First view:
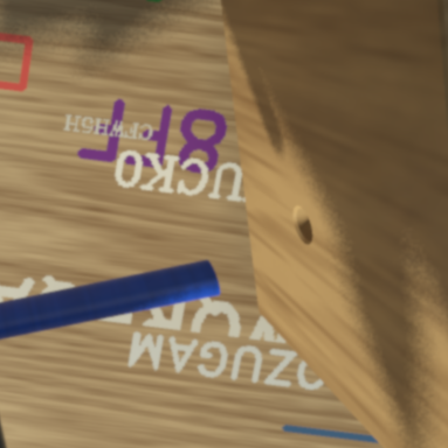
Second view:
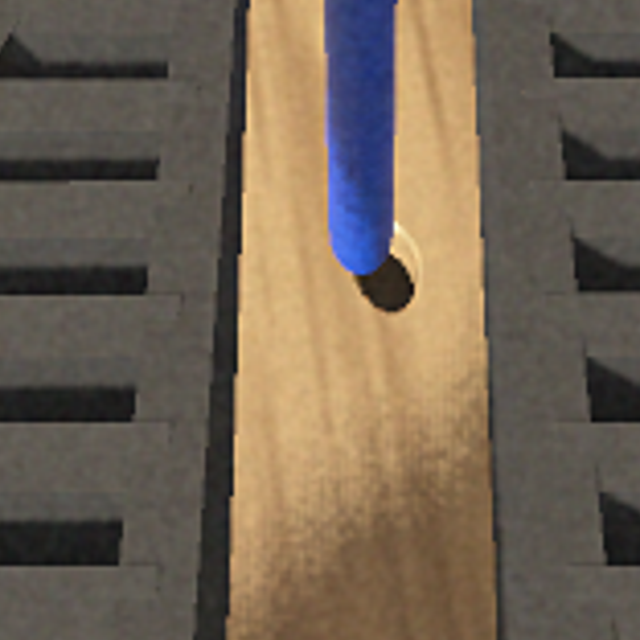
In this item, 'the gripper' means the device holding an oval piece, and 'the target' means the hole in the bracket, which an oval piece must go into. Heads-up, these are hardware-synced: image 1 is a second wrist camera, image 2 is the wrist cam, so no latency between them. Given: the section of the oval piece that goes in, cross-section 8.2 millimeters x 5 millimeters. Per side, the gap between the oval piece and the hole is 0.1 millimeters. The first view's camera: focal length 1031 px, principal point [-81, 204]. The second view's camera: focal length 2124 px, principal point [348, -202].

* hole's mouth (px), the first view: [302, 225]
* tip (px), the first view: [212, 277]
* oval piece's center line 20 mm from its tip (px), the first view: [85, 303]
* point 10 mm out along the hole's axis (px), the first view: [239, 235]
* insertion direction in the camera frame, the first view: [0.98, -0.17, -0.07]
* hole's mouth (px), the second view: [387, 266]
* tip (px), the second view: [361, 228]
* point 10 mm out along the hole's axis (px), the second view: [393, 198]
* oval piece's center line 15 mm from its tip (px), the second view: [360, 111]
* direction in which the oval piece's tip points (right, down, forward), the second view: [0.01, 0.71, 0.71]
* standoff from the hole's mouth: 16.4 mm
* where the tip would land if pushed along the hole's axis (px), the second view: [353, 341]
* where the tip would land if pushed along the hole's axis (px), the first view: [320, 259]
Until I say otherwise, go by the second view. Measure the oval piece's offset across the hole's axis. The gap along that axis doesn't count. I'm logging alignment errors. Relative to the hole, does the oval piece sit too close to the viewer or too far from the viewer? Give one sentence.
It sits too close to the viewer.
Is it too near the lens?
Yes
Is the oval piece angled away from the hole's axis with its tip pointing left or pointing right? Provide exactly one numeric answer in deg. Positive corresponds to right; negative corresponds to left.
+2
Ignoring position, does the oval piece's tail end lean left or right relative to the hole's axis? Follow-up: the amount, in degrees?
2° left
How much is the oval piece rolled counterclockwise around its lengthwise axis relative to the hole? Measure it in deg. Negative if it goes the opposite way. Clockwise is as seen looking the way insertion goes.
-8
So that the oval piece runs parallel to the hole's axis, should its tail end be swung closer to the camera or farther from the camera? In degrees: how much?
1° farther
